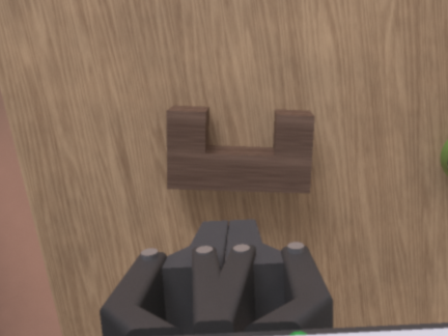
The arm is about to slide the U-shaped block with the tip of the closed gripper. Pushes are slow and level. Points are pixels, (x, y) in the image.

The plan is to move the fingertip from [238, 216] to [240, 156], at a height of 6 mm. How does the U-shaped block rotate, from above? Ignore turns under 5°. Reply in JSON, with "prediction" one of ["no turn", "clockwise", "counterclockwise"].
{"prediction": "no turn"}
